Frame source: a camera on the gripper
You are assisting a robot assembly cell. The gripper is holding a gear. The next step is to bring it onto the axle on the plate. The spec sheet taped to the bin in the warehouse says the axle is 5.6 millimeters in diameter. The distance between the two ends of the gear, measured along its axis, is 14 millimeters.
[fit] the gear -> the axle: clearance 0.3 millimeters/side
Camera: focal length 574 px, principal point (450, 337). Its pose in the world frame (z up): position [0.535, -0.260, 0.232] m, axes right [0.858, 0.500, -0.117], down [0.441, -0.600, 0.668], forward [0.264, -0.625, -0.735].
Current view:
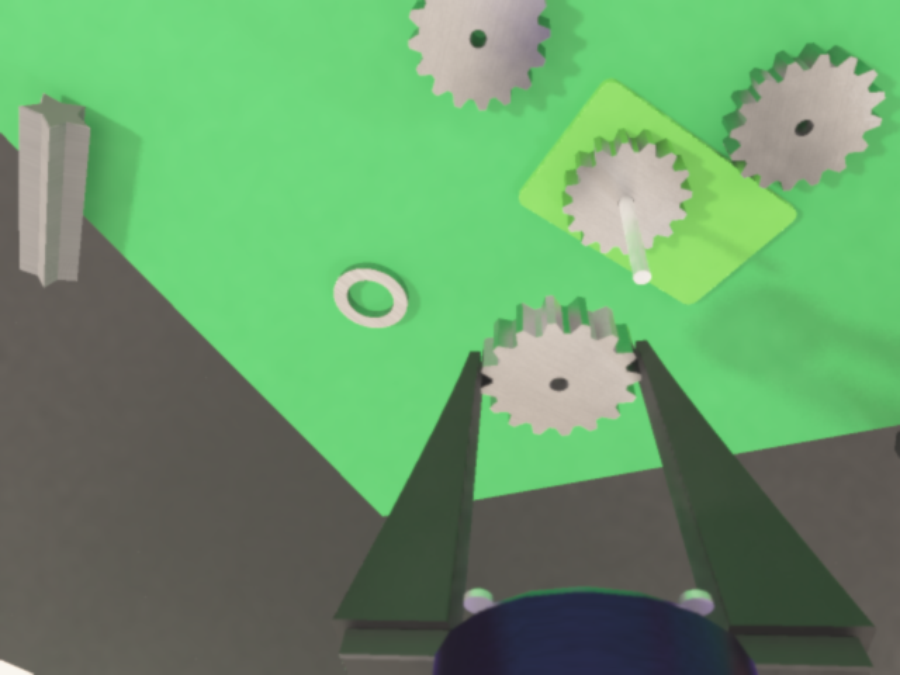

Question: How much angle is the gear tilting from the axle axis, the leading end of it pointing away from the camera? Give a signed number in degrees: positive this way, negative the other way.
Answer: 1
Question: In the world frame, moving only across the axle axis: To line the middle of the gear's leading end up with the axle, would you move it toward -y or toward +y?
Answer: +y
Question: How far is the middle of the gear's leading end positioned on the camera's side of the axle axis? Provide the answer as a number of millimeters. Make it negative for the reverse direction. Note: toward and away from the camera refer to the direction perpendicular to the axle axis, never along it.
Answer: -11.1
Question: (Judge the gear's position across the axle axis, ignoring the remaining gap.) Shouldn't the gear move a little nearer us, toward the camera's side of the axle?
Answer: Yes
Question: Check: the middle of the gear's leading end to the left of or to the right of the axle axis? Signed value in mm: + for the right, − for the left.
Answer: -30.5
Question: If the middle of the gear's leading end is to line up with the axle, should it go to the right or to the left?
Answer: Right
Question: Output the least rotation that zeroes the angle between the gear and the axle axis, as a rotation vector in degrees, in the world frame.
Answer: [2, -1, 0]
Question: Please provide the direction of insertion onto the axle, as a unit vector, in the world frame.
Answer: [0.00, 0.00, -1.00]
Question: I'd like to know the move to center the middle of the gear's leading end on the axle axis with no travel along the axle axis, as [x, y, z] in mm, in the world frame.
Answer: [13.7, 29.4, 0.0]
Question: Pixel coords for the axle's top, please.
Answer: (642, 277)
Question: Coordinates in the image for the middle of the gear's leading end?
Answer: (556, 355)
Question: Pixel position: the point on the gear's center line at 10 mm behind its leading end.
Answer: (558, 376)
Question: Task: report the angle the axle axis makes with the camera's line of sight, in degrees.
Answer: 37
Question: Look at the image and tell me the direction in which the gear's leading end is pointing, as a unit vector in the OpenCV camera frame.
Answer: [0.08, -0.65, 0.76]
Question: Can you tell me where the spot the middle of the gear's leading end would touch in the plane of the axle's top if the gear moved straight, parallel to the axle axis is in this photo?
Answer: (555, 313)
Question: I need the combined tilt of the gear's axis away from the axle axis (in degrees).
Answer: 3
